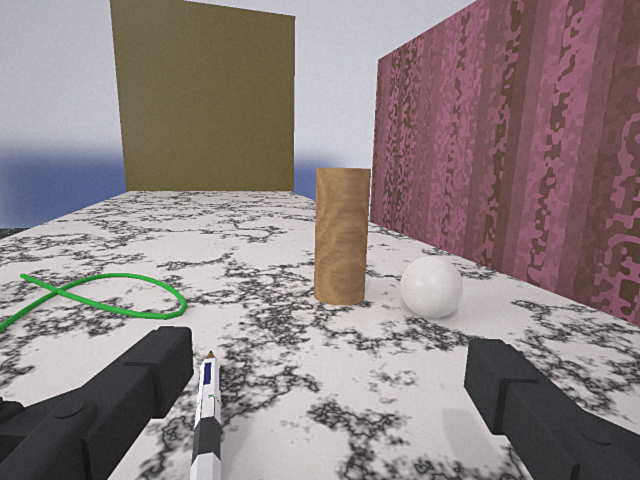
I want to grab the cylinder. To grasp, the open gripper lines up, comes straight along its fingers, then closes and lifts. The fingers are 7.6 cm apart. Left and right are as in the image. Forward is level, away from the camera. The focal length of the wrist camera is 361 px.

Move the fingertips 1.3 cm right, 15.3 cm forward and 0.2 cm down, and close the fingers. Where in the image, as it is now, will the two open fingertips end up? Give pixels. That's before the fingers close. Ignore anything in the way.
(286, 242) and (396, 246)

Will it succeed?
No

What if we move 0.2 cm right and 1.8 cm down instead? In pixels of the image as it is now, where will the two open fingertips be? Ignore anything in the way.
(203, 407) and (466, 419)

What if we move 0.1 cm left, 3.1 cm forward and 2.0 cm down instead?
(221, 357) and (423, 366)

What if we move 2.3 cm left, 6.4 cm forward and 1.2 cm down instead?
(193, 303) and (357, 309)

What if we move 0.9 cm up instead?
(191, 321) and (469, 332)
